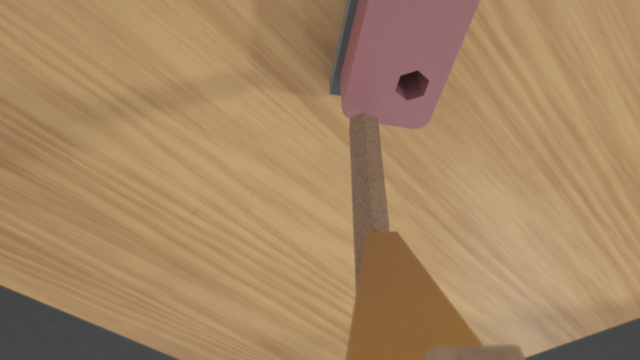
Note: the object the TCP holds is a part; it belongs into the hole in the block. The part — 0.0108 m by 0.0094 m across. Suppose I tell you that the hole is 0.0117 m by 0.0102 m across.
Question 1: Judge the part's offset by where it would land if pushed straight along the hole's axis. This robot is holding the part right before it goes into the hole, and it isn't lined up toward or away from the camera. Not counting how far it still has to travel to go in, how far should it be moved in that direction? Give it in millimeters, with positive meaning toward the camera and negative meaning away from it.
+4.4 mm

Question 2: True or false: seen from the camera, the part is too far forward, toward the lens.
False

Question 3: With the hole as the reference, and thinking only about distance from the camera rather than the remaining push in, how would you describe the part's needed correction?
Closer to the camera

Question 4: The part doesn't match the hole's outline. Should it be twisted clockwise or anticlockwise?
clockwise

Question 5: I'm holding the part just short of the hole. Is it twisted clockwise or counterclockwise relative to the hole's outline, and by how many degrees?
Counterclockwise, 11.2 degrees.

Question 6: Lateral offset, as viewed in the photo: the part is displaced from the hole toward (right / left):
Left

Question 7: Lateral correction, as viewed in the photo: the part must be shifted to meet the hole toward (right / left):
Right

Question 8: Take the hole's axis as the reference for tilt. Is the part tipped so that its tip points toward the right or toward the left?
Its tip points toward the right.

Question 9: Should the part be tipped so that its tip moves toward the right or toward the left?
Its tip should move toward the left.

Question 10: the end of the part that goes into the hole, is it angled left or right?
right

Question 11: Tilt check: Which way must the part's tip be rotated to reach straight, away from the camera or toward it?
The tip must be rotated 7.7° away from the camera.

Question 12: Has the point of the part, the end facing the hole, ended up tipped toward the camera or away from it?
Toward the camera

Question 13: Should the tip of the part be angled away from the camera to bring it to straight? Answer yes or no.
yes
